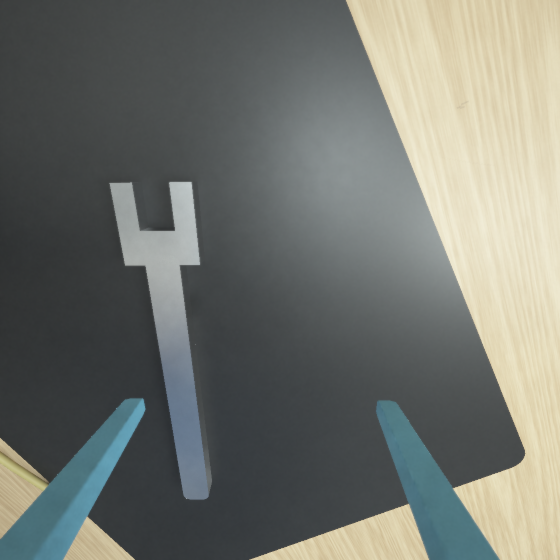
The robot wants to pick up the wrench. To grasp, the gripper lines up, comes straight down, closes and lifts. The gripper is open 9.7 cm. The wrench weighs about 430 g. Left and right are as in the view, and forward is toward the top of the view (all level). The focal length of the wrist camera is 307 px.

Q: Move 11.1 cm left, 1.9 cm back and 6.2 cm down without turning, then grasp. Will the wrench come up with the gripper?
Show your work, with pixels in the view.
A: Open fingertips: [16, 356] and [168, 357]
Their height above the table: 0.8 cm
Way in: a finger hits the wrench at [167, 364].
Answer: No

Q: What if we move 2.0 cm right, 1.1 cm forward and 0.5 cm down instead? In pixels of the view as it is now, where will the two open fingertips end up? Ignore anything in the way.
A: [192, 375] and [422, 377]

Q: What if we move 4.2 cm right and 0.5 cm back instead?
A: [245, 414] and [476, 416]
